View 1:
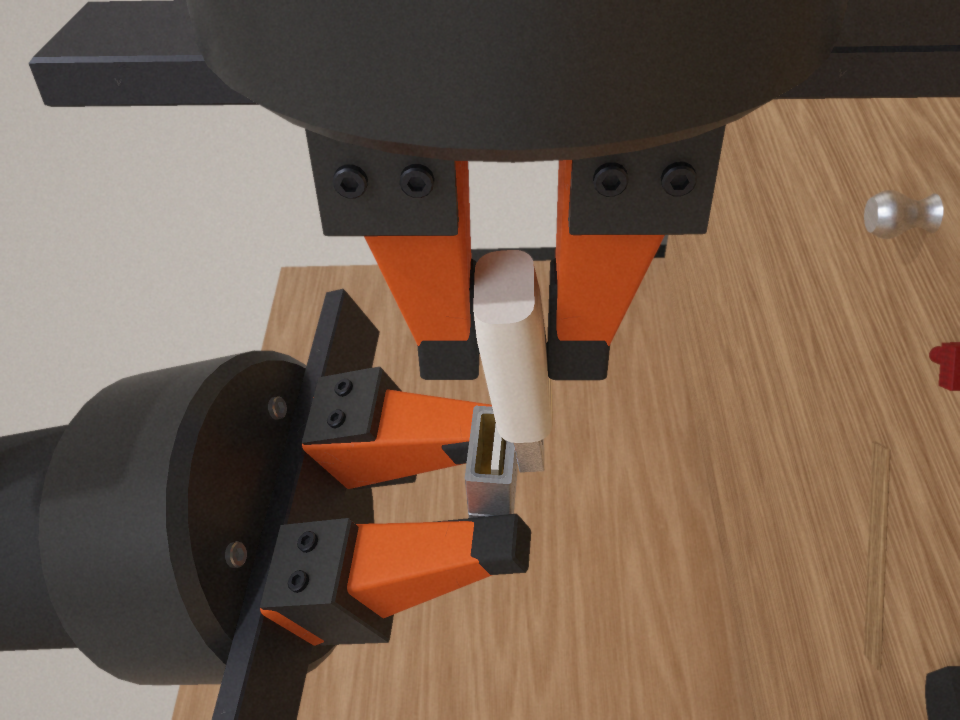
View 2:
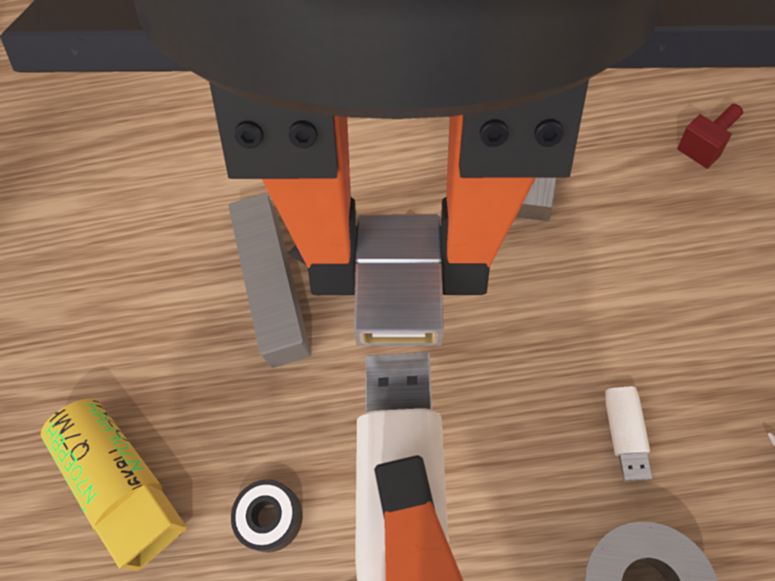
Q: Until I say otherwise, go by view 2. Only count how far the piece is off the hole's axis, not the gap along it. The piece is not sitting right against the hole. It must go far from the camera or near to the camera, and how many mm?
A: Near to the camera, by 7.2 mm.
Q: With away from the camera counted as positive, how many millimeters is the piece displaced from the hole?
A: 7.2 mm
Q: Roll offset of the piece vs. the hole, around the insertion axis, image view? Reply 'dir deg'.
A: ccw 5
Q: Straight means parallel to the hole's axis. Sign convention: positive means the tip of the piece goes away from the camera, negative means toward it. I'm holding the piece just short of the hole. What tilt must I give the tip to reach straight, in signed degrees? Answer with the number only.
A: -6
